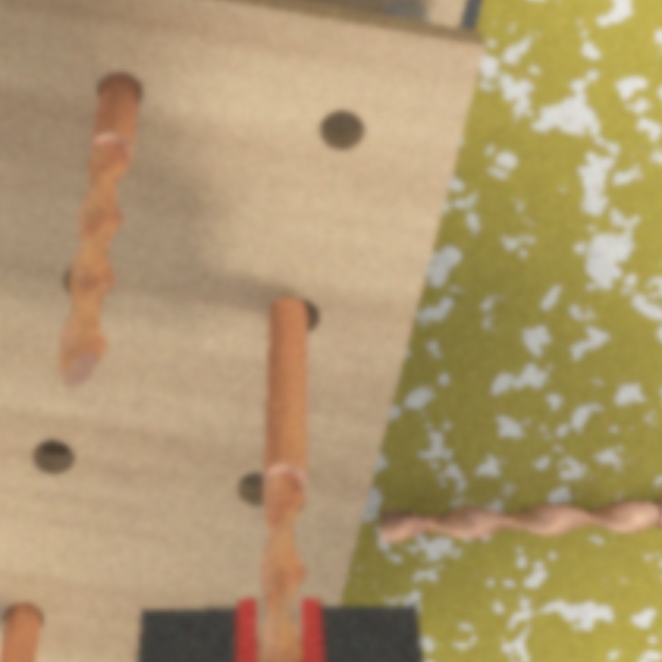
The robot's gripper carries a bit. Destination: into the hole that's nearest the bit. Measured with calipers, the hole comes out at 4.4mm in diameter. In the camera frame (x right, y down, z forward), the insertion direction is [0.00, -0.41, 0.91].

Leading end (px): (287, 311)
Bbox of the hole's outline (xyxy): [276, 298, 320, 335]
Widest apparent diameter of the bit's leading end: 38 px
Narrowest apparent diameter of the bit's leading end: 32 px
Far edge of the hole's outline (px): (298, 335)
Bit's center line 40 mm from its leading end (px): (283, 588)
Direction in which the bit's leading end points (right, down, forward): [0.02, -0.41, 0.91]
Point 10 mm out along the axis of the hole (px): (299, 376)
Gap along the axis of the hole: 1 mm
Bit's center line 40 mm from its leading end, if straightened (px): (292, 587)
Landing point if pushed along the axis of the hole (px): (287, 304)
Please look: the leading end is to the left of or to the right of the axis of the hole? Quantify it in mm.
Left, 1 mm
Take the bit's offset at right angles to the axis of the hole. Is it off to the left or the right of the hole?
left
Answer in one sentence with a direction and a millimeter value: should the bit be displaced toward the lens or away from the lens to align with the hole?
It should be displaced 1 mm away from the lens.
